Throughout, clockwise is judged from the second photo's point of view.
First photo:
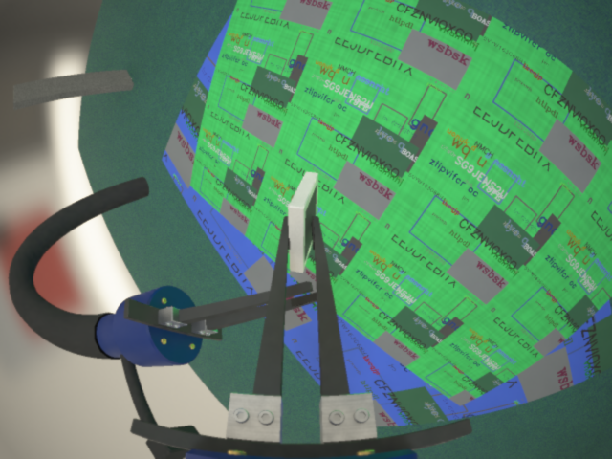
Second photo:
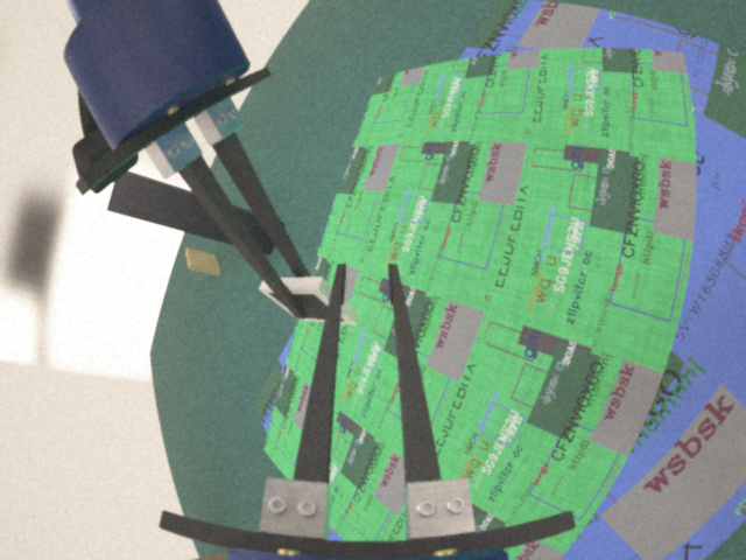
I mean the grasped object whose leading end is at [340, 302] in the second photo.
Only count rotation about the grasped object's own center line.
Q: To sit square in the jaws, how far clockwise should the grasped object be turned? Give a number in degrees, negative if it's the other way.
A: 13.5
